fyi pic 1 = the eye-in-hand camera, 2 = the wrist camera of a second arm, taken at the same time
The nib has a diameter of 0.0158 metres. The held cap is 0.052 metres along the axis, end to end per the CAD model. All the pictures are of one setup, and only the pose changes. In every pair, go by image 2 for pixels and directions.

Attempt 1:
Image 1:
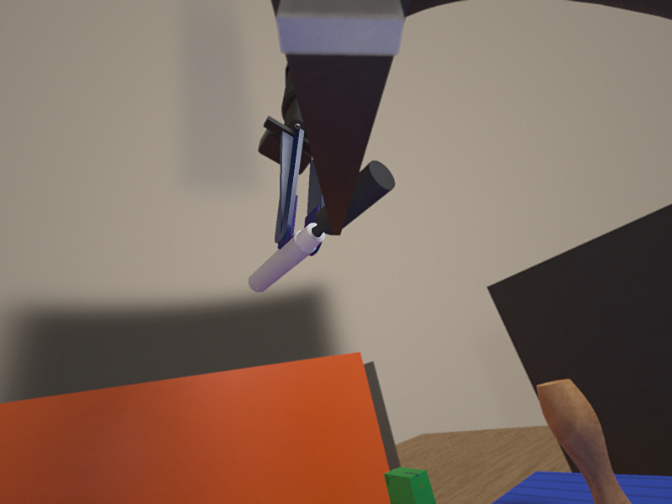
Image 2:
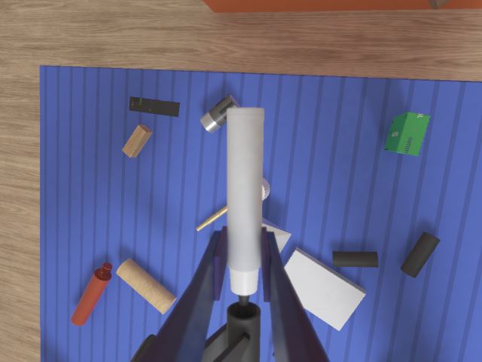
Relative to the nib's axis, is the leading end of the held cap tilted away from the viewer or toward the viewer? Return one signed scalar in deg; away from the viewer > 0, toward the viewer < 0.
0
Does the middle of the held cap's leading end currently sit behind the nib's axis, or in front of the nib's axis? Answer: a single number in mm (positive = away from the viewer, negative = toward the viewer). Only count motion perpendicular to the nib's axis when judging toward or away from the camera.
0.0
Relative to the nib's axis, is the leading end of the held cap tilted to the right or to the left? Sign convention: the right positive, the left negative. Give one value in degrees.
0
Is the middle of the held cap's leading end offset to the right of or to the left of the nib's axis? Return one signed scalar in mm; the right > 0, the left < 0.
0.0

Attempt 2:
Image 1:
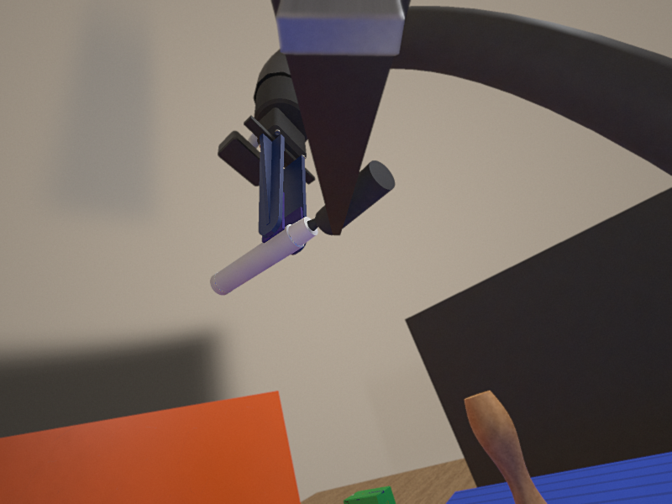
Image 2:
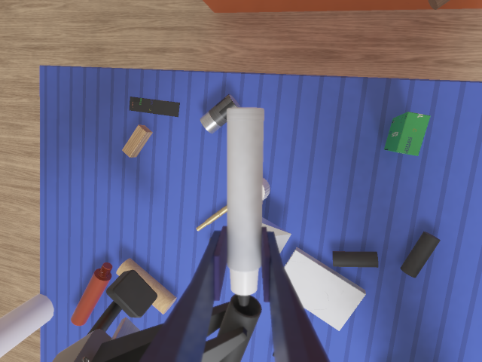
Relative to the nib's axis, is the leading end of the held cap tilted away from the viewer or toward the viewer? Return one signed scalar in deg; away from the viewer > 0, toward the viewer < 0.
-11
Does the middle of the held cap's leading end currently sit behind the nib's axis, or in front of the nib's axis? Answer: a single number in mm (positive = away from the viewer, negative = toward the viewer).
4.7
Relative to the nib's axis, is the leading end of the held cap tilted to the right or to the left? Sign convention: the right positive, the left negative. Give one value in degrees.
17
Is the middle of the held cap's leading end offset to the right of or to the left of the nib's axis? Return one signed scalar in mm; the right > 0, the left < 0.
1.4

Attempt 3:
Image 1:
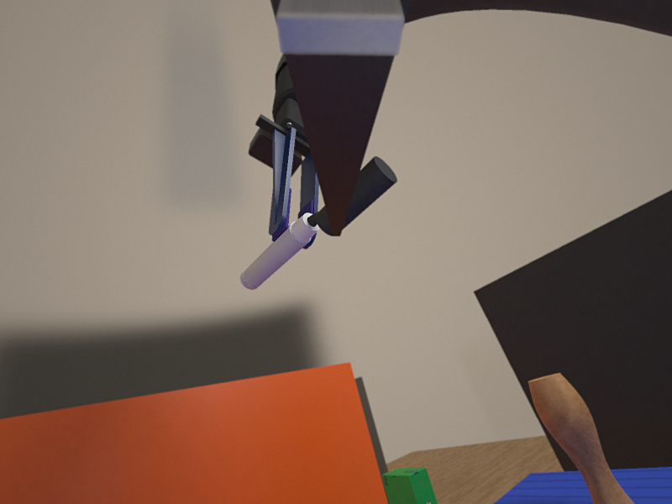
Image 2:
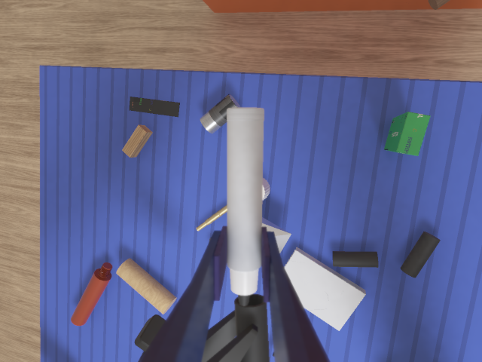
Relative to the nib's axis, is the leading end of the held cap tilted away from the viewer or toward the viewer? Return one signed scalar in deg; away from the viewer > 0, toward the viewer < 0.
7
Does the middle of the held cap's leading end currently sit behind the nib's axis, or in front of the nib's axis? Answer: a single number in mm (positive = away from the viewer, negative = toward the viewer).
8.9
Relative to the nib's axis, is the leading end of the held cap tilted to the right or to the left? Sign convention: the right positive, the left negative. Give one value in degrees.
-3
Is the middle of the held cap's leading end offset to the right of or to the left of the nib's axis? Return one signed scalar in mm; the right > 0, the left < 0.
3.7
